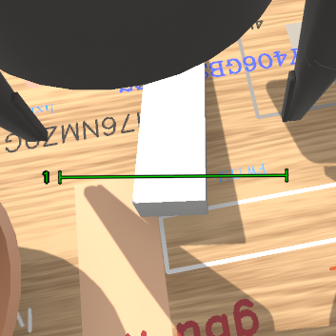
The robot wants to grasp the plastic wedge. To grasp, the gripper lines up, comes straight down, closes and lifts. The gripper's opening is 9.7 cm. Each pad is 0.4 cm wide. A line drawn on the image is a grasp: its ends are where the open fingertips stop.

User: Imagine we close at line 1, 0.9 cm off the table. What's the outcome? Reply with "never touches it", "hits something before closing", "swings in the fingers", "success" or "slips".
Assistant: success
